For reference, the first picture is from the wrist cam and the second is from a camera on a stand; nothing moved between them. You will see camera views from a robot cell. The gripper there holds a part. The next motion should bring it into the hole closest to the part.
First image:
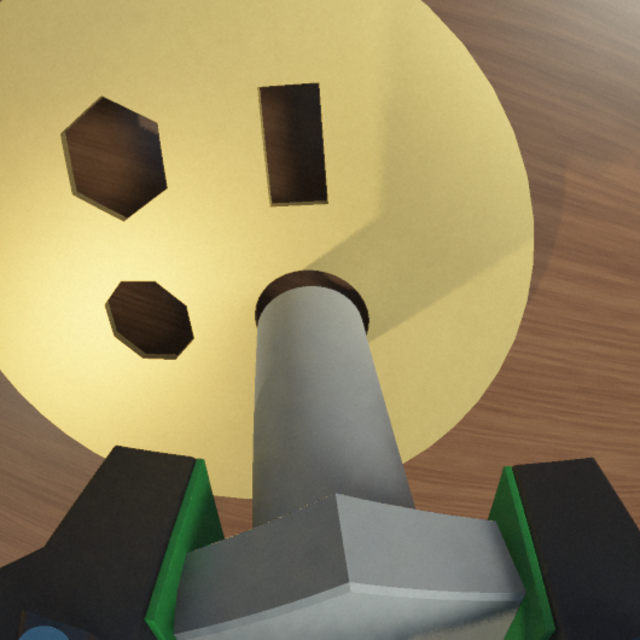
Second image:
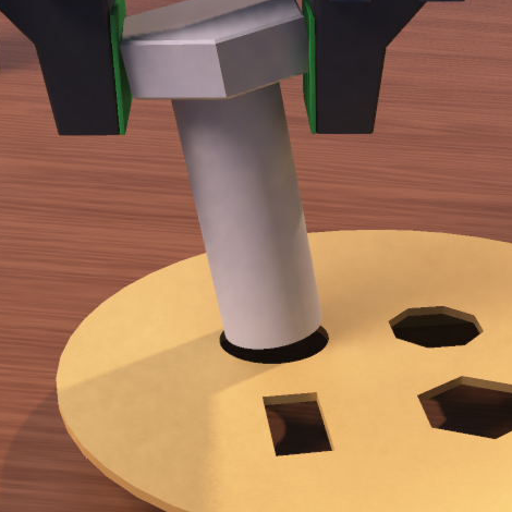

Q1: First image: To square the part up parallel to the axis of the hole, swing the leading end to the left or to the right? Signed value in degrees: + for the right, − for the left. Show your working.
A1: Leading end at (310, 332)
50 mm back along its center line: (345, 596)
If it were straight, that would be at (269, 596)
The difference has a component of 75.4 px to the right
At about 10.03 px/mm, that's 75.4 / 10.03 = 7.5 mm
Its rear end leans asin(7.5 / 50) = 9° that way, so its leading end points to the left
=> 9
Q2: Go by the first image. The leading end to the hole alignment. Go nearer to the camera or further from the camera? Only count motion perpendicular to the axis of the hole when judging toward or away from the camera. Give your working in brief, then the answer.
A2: The first image: leading end at (310, 332), hole at (311, 321)
The second image: leading end at (273, 324), hole at (274, 338)
Let g be the gap along the axis, d the offset away from the first image's camera, and s the offset to the right in the first image
s ≈ 0.1 mm
In the first image it looks 2.0 mm out along the axis: 0.55 g + 0.84 d = 2.0
In the second image it looks 2.5 mm out along the axis: 0.89 g + 0.45 d + 0.06 s = 2.5
Solving: g = 2.4 mm, d = 0.8 mm
=> nearer
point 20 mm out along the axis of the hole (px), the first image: (299, 394)
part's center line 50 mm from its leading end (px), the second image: (219, 63)
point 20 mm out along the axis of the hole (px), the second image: (271, 240)
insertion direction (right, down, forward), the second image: [-0.05, 0.88, 0.48]
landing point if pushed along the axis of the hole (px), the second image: (274, 336)
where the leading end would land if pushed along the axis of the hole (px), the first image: (311, 325)
